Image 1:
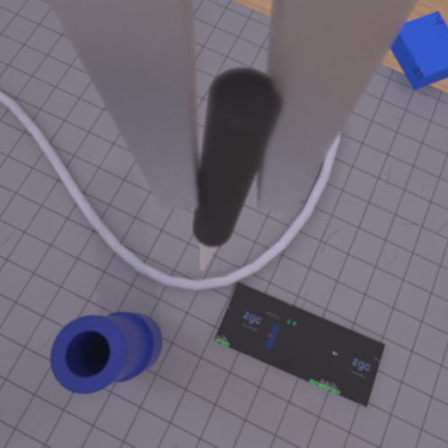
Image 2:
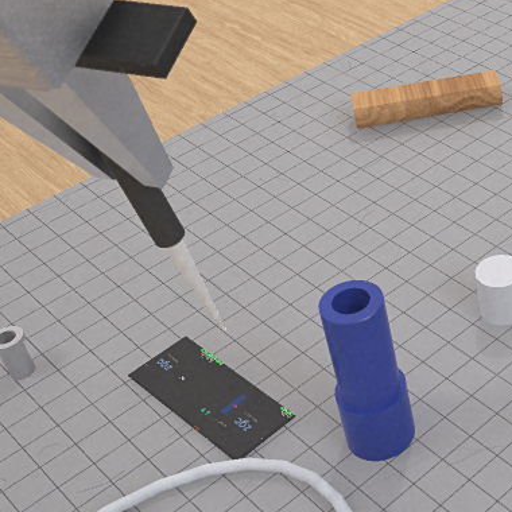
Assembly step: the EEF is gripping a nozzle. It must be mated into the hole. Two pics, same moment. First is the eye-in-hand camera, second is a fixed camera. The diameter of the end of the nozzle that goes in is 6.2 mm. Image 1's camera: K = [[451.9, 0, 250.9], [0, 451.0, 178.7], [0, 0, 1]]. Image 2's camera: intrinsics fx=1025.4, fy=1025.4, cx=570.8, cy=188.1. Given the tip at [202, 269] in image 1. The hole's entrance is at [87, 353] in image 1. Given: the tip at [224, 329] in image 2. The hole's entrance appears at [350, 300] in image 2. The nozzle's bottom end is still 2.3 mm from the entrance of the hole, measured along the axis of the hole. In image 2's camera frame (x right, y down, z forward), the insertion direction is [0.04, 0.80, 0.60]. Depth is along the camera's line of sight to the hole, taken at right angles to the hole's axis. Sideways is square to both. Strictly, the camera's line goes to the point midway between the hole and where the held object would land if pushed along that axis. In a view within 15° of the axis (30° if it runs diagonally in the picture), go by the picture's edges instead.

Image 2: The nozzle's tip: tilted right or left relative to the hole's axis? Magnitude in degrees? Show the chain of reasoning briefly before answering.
Tip at [224, 329]
50 mm back along its center line: [163, 225]
If it were straight, that would be at [186, 215]
The difference has a component of 24.9 px left
At about 3.39 px/mm, that's 24.9 / 3.39 = 7.3 mm
Its back end leans asin(7.3 / 50) = 8° that way, so its tip points right
So: Right, 8°
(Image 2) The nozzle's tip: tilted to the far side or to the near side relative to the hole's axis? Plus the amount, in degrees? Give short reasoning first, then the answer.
Tip at [224, 329]
50 mm back along its center line: [163, 225]
If it were straight, that would be at [186, 215]
The difference has a component of 2.0 px to the near side
At about 1.82 px/mm, that's 2.0 / 1.82 = 1.1 mm
Its back end leans asin(1.1 / 50) = 1° that way, so its tip points to the far side
So: Far side, 1°
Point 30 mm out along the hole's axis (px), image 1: [52, 361]
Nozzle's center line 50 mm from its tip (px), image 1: [214, 221]
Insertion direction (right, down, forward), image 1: [-0.05, 0.30, 0.95]
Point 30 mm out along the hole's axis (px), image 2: [336, 236]
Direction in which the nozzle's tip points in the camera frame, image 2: [0.16, 0.74, 0.65]
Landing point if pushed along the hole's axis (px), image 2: [226, 334]
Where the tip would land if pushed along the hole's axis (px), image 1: [202, 269]
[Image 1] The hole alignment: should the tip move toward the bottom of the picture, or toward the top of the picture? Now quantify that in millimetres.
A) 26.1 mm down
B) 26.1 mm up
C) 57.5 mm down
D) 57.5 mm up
A
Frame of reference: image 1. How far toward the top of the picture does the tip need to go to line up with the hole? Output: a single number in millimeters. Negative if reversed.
-26.1
